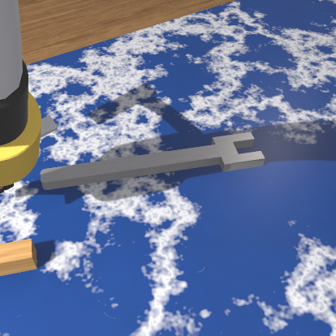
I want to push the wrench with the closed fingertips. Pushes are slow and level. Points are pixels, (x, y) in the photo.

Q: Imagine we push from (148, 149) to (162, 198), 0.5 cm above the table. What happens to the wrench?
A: It slides, and turns counterclockwise by about 30° (seen from above).
